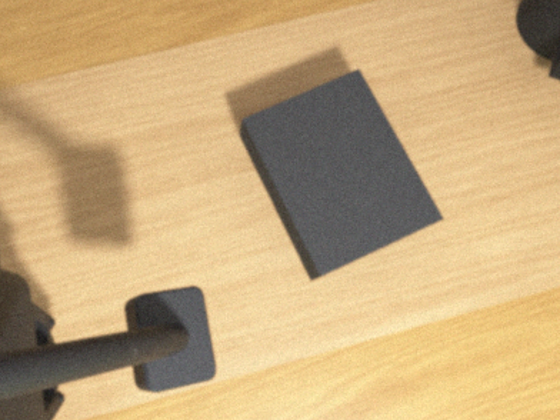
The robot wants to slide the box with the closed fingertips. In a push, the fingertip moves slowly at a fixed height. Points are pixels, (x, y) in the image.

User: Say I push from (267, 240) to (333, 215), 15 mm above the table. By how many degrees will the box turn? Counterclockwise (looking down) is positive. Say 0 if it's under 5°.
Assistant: 21
